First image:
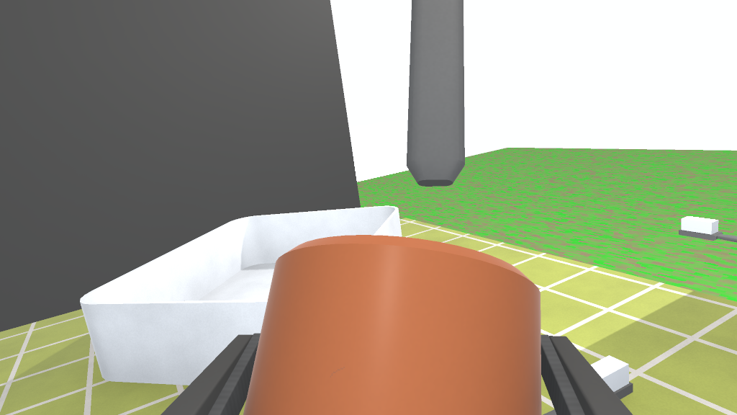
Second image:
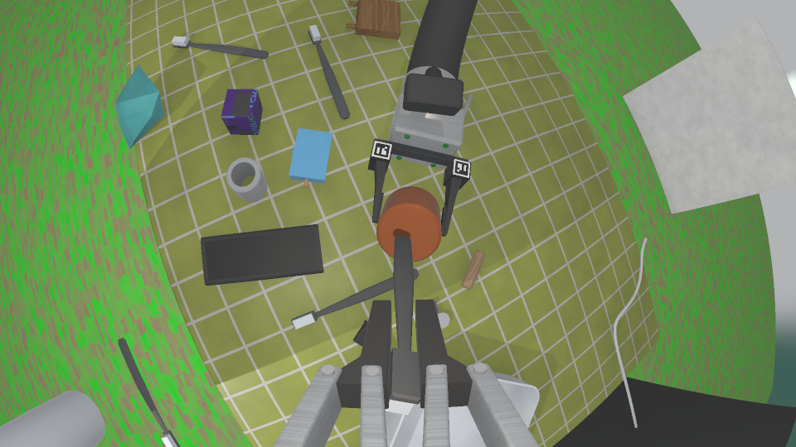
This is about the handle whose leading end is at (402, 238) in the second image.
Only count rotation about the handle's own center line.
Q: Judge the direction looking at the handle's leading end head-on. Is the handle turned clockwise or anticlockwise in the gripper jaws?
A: Anticlockwise
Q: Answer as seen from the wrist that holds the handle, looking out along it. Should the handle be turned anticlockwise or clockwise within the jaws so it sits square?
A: Anticlockwise
